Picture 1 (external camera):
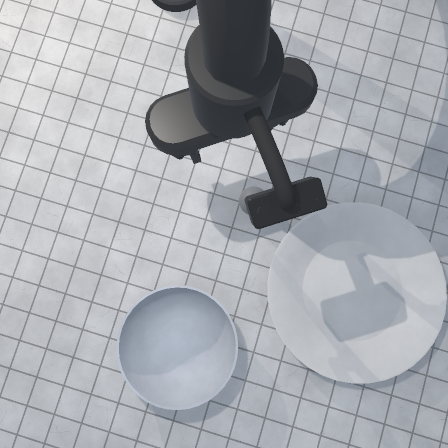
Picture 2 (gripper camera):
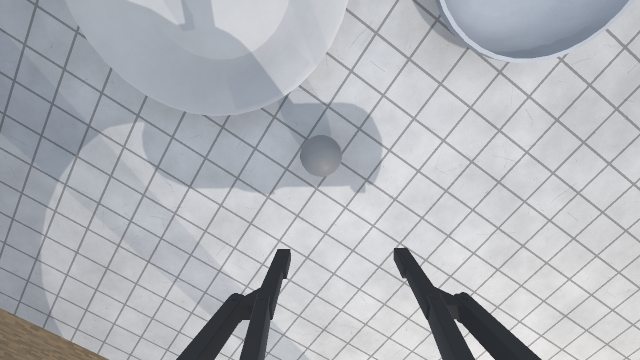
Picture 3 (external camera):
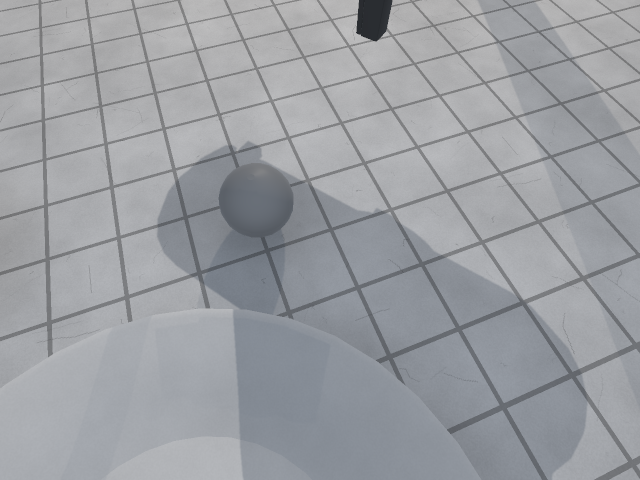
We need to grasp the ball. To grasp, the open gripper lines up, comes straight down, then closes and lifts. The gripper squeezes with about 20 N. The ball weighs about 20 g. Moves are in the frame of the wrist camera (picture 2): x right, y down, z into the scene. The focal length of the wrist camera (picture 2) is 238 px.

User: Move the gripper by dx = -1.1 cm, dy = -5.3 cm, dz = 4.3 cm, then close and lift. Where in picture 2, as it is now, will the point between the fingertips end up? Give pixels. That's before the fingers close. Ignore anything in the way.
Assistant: (325, 181)

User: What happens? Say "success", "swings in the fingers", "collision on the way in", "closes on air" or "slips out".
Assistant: slips out

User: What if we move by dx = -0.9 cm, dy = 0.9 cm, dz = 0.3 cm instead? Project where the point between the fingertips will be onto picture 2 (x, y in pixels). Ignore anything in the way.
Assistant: (329, 263)

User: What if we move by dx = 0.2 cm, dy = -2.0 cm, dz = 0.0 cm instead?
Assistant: (345, 226)

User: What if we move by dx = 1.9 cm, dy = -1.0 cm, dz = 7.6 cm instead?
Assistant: (353, 221)

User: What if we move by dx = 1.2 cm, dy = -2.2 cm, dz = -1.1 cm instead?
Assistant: (360, 226)

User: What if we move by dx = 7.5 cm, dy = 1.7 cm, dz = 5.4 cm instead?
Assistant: (414, 254)

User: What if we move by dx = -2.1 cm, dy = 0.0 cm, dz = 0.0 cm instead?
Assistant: (313, 253)

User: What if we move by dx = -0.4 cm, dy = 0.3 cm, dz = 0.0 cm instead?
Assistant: (336, 258)

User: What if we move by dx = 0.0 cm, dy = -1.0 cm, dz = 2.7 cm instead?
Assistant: (338, 231)
